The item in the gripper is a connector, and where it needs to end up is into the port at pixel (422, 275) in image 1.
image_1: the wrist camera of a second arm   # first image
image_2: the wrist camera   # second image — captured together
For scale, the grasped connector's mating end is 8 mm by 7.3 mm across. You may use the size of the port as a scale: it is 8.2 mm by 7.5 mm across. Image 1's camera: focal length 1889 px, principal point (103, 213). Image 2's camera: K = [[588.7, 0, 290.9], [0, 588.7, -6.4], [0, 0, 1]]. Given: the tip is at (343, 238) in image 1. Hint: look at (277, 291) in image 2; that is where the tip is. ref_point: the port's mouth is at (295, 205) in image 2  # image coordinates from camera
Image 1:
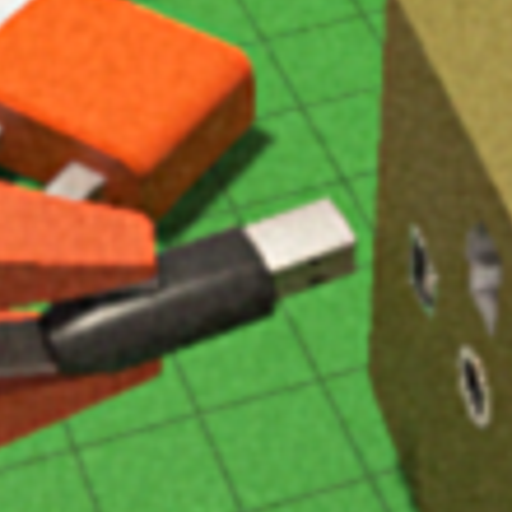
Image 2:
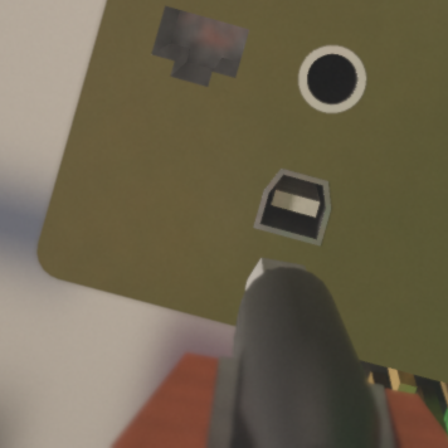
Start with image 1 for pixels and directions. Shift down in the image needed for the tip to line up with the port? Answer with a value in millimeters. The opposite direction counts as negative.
6
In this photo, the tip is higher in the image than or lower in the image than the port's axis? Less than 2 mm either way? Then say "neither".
higher
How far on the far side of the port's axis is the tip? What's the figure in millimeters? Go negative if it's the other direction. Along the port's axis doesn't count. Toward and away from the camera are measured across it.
5
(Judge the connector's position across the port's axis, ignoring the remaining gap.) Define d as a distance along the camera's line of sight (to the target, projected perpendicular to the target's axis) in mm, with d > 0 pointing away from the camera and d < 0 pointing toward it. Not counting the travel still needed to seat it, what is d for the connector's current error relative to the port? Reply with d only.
5
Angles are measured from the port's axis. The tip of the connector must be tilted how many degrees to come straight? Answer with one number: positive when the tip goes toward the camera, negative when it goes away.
+6.9°
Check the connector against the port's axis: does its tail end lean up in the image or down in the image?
down
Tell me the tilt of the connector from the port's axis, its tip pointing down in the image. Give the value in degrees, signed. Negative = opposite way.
-8.0
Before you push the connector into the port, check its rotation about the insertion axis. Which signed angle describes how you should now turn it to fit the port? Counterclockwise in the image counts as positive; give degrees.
-4.5°
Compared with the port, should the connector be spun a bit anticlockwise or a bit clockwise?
clockwise
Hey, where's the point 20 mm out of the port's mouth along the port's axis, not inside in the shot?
(264, 307)
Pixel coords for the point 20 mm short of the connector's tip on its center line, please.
(197, 291)
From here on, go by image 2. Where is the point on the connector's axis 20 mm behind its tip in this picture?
(289, 365)
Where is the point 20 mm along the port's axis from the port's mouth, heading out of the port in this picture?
(302, 278)
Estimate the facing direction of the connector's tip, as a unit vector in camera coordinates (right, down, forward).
[-0.08, 0.16, 0.98]
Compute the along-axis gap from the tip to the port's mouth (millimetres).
8
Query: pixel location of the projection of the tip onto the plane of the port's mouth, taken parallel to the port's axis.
(277, 262)
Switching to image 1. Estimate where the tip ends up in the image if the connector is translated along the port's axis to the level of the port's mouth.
(401, 227)
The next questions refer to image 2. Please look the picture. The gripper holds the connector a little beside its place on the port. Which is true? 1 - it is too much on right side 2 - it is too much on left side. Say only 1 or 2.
2
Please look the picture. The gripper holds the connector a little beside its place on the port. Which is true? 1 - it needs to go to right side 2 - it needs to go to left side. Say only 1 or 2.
1
